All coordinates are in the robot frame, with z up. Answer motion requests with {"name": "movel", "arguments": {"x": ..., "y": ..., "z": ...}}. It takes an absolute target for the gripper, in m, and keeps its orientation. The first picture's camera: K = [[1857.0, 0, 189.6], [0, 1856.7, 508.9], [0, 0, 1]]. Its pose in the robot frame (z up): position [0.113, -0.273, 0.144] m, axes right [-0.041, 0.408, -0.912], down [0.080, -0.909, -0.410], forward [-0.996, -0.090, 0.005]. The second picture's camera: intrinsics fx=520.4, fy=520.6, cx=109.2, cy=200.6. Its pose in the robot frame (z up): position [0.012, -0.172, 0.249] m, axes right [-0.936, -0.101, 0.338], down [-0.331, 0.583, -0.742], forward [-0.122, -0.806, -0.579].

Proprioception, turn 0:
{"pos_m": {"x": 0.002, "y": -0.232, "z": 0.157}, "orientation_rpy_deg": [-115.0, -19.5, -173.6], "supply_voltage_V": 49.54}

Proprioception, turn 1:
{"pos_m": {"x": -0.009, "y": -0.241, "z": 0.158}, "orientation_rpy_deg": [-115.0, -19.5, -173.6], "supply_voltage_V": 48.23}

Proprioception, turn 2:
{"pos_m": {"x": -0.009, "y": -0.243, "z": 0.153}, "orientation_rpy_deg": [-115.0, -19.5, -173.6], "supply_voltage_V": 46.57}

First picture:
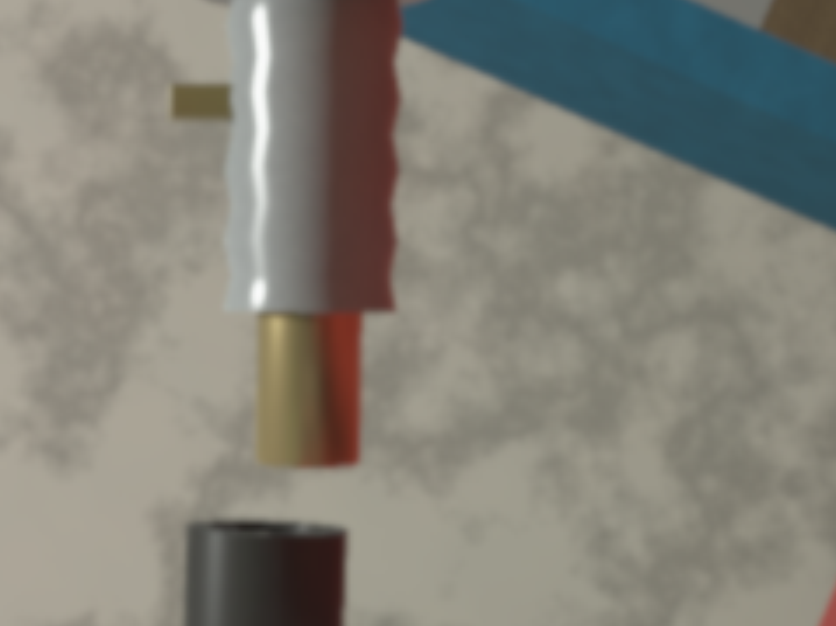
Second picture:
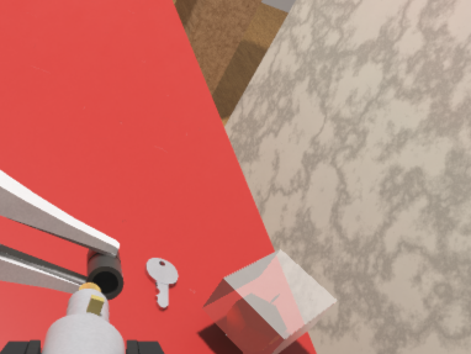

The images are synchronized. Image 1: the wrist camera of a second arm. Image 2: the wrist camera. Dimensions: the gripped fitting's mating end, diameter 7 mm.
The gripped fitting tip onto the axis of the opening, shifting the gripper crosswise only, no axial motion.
{"name": "movel", "arguments": {"x": -0.013, "y": -0.244, "z": 0.155}}
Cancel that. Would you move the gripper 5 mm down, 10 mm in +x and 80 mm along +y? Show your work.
Now at {"x": -0.009, "y": -0.243, "z": 0.153}
Move by {"x": 0.010, "y": 0.080, "z": -0.005}
x: -0.009 + 0.010 = 0.001
y: -0.243 + 0.080 = -0.163
z: 0.153 - 0.005 = 0.148
Answer: {"name": "movel", "arguments": {"x": 0.001, "y": -0.163, "z": 0.148}}
